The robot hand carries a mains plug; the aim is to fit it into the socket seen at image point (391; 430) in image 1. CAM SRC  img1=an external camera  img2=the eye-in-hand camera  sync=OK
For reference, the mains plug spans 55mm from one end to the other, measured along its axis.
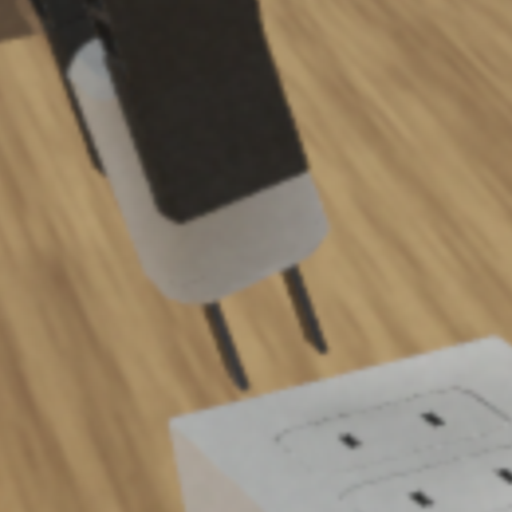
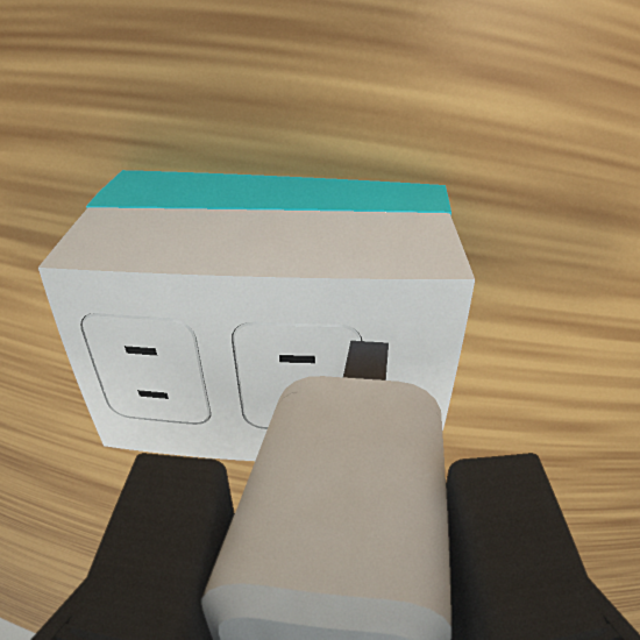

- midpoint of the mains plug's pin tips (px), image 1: [279, 366]
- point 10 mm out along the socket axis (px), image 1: [380, 364]
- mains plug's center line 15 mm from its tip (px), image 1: [246, 278]
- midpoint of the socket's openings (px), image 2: [298, 382]
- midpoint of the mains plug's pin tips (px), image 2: [368, 376]
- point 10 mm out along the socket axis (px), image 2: [294, 420]
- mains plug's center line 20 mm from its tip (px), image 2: [357, 452]
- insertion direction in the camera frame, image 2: [0.00, -0.47, 0.88]
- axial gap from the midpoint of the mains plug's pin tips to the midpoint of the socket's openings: 9.5 mm
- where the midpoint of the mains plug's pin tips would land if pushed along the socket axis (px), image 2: [366, 340]
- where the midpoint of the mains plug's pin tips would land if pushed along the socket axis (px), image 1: [290, 427]
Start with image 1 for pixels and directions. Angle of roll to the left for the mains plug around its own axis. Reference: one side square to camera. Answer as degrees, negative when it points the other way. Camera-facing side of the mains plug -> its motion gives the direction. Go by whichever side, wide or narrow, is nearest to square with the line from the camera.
-11.3
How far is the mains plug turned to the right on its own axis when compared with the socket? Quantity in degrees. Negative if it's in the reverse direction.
+1.0
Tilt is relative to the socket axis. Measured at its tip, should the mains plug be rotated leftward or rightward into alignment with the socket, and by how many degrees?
Leftward, 9.0°
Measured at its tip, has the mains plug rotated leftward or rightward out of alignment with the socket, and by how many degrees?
Rightward, 9.0°
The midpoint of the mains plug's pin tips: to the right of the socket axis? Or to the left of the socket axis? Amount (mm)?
left, 14.4 mm
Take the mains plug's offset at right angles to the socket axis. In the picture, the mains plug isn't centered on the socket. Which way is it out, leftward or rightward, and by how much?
Leftward, 14.4 mm
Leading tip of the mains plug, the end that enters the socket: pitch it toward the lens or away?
Toward the lens
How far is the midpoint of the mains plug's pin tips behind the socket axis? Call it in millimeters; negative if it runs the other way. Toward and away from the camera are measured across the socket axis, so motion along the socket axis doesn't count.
+9.5
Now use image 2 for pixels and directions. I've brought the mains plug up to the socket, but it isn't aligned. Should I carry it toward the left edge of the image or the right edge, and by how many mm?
The left edge, 12.8 mm
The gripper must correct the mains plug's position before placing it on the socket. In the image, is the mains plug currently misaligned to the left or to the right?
To the right
